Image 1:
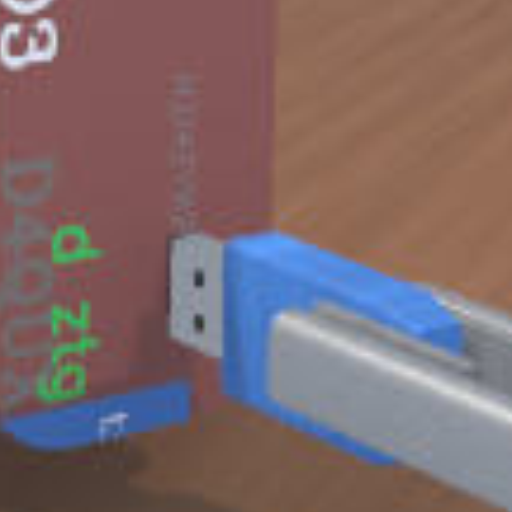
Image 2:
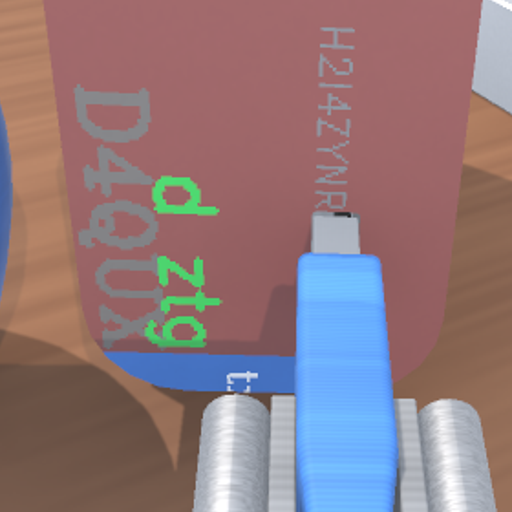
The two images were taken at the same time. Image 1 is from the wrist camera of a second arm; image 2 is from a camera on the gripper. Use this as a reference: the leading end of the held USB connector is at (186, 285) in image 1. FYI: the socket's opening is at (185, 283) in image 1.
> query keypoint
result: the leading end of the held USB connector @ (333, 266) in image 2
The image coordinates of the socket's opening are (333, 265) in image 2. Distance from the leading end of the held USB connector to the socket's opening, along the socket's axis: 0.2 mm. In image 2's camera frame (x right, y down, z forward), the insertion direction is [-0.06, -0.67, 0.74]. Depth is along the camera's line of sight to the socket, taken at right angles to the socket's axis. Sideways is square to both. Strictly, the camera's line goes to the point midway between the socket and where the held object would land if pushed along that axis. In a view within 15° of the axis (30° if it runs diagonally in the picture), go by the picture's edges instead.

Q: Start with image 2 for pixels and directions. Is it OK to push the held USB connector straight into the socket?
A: Yes. It's lined up and straight, so slide it straight in.

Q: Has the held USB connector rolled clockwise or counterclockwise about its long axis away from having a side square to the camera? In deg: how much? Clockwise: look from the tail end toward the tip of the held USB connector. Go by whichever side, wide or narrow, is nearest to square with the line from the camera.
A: clockwise, 4 deg
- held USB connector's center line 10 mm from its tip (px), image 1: (237, 307)
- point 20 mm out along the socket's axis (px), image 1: (291, 329)
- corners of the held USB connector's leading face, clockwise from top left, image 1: (170, 238), (203, 232), (201, 331), (169, 337)
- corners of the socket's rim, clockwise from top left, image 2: (312, 211), (360, 212), (354, 315), (309, 313)
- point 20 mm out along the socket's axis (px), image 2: (338, 381)
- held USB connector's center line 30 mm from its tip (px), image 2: (340, 456)
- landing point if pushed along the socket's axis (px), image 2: (333, 266)
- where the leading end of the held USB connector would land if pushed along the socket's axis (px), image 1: (185, 285)

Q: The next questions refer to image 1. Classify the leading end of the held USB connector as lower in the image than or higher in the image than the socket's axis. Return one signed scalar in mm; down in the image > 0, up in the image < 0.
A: 0

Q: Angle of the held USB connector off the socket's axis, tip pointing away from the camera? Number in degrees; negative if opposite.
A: 0
